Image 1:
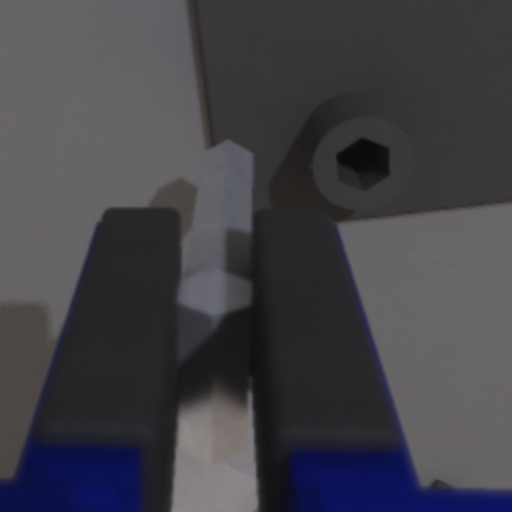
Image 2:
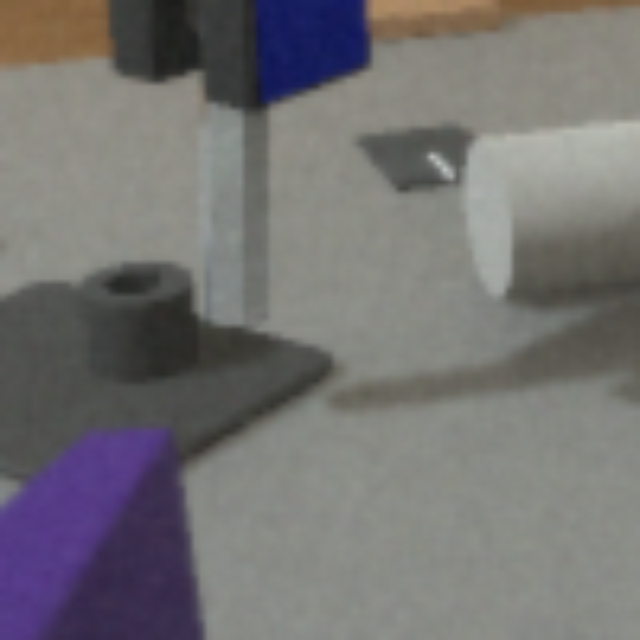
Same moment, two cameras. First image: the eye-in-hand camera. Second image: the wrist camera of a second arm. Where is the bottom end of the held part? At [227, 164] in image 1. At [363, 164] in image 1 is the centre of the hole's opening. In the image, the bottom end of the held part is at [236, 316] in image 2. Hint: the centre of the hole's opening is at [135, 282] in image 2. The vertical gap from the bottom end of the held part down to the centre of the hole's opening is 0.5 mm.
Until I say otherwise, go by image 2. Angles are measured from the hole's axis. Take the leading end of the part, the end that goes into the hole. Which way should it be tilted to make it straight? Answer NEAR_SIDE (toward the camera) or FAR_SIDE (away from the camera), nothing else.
NEAR_SIDE
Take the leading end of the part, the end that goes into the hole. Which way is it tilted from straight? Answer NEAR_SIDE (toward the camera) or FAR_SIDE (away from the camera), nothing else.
FAR_SIDE
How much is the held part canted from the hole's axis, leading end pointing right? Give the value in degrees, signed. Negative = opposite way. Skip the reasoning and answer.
-4
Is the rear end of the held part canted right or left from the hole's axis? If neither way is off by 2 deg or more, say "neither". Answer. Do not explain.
Right
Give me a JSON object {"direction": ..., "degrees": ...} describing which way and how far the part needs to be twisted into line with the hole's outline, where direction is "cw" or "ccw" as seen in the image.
{"direction": "ccw", "degrees": 7}
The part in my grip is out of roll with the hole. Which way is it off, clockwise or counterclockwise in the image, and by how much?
Clockwise, by 7°.
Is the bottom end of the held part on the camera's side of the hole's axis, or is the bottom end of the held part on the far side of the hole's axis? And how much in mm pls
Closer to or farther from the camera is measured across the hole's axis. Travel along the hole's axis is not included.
17 mm to the camera's side
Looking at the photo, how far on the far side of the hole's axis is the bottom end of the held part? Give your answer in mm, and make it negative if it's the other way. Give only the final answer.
-17
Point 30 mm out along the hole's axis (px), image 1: [416, 263]
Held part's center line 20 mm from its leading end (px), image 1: [222, 226]
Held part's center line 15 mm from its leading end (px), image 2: [235, 209]
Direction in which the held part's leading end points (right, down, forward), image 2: [-0.05, 0.90, 0.44]
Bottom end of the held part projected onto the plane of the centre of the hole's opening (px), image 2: [236, 320]
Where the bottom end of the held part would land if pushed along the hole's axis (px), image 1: [227, 163]
